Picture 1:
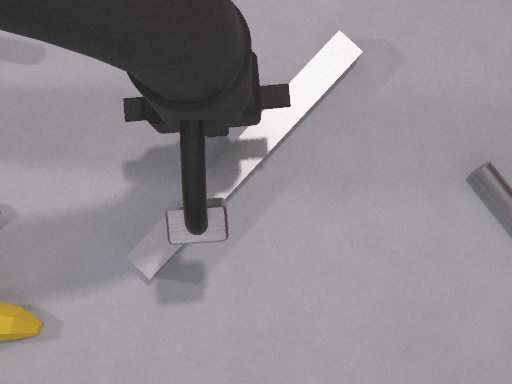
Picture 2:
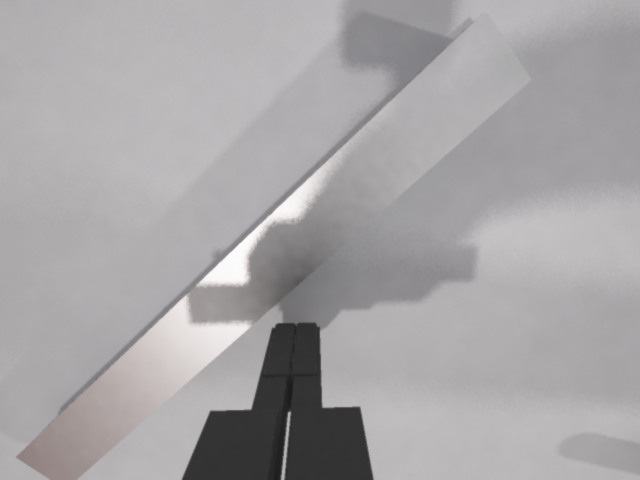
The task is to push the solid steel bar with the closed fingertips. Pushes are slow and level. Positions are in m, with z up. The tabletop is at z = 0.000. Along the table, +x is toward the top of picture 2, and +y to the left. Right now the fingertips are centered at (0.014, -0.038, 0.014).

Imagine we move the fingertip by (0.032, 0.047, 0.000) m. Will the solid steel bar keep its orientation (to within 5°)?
No

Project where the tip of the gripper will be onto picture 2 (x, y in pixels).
(186, 274)

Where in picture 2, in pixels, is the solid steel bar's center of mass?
(241, 285)
